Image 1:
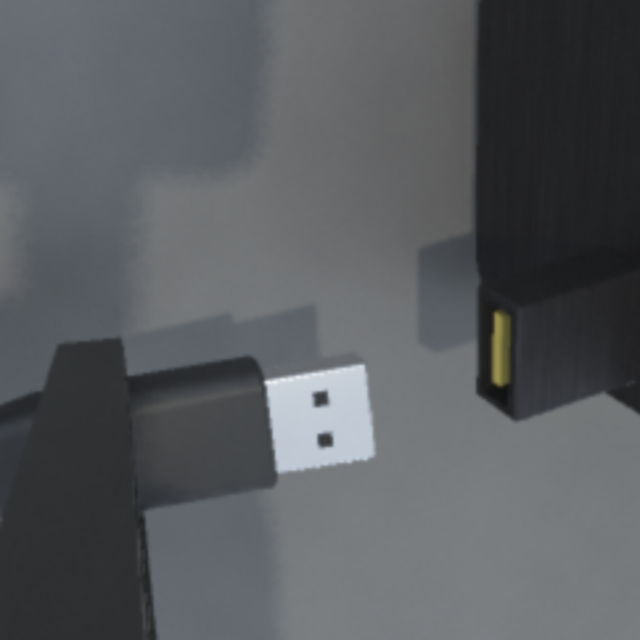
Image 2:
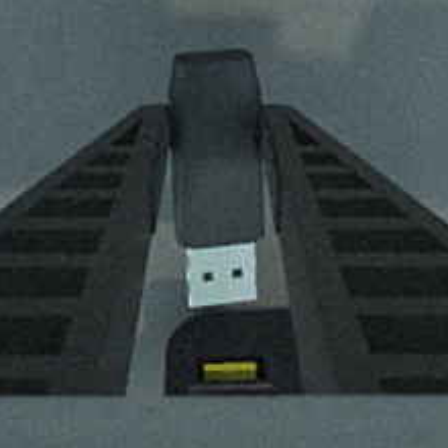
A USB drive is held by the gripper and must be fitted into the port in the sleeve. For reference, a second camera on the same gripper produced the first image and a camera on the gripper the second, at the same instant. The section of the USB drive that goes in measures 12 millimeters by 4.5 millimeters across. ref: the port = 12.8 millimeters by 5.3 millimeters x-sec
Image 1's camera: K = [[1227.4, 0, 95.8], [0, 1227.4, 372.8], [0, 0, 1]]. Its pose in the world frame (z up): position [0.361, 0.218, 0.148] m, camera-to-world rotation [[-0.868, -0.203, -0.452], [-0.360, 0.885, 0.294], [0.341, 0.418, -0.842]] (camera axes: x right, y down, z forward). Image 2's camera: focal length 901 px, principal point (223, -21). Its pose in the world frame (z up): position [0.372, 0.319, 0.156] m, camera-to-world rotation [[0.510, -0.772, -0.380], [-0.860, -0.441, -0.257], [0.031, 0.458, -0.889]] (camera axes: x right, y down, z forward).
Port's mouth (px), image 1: (495, 354)
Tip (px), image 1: (366, 404)
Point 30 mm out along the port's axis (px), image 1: (272, 426)
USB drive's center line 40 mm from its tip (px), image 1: (33, 460)
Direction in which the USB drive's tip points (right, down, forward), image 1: [0.99, -0.17, -0.01]
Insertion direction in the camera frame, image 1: [0.93, -0.28, 0.24]
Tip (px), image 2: (221, 297)
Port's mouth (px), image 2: (230, 367)
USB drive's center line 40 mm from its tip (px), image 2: (214, 83)
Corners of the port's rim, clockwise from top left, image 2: (195, 357), (263, 355), (265, 378), (196, 380)
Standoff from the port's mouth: 17.5 mm
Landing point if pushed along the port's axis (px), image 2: (222, 365)
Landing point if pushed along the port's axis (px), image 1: (492, 362)
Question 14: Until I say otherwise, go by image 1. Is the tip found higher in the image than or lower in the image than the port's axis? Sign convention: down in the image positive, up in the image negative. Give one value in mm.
0.9
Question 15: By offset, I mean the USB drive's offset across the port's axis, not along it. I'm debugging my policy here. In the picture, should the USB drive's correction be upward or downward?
Upward
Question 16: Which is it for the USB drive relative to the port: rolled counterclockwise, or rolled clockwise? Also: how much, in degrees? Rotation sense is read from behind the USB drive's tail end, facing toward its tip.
Counterclockwise, 9°
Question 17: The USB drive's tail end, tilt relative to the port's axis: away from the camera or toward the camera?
Away
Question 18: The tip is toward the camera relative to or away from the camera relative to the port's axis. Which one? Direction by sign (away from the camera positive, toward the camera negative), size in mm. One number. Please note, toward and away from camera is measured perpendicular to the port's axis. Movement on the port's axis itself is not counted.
1.3
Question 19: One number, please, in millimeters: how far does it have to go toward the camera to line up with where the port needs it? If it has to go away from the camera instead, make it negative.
+1.3 mm
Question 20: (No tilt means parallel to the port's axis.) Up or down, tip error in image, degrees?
Down 8°
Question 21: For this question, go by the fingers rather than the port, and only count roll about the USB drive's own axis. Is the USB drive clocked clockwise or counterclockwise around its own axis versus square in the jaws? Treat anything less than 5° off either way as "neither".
Counterclockwise
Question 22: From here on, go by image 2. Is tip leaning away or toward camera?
toward
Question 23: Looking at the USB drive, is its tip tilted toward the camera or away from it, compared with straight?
toward
